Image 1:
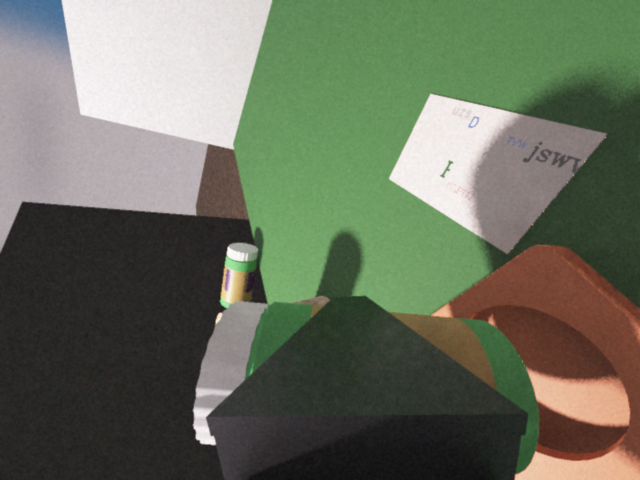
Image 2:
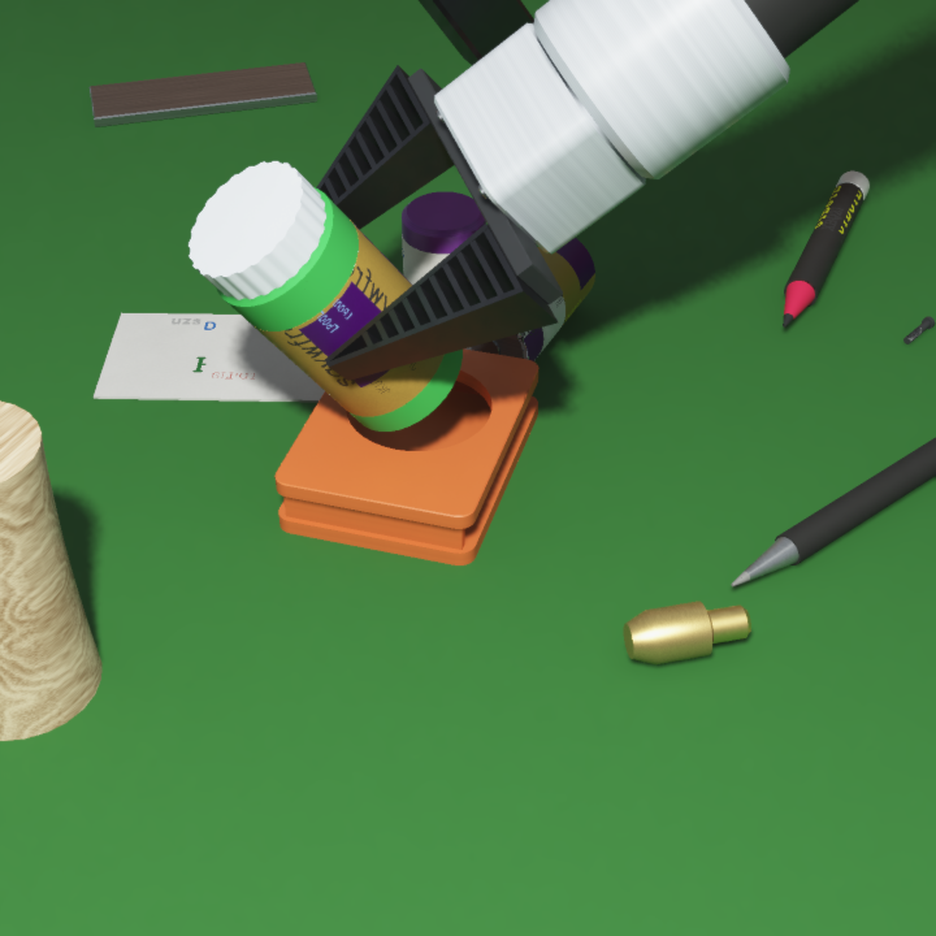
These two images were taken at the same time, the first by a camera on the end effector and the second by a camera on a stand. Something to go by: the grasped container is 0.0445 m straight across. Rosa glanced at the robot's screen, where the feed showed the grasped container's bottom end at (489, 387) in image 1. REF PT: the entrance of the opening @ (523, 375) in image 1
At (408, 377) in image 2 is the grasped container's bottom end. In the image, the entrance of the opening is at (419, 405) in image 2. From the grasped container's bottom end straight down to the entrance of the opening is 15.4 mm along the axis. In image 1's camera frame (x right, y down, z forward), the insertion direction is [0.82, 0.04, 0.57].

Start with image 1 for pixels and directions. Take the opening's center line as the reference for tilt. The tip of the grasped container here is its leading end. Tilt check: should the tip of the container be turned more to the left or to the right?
left
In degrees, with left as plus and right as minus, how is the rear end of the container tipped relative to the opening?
+34°
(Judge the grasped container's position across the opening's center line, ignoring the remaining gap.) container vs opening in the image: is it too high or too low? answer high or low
low
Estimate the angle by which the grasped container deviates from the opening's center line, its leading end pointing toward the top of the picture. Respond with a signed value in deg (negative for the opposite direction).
-5
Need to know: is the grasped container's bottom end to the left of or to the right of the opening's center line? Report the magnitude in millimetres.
left, 5 mm
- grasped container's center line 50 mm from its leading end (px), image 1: (344, 374)
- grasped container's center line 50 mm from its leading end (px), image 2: (323, 294)
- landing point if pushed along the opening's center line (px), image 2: (410, 413)
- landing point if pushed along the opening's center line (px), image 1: (507, 375)
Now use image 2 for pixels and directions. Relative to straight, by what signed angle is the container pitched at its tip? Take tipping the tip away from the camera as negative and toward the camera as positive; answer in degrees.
-15°
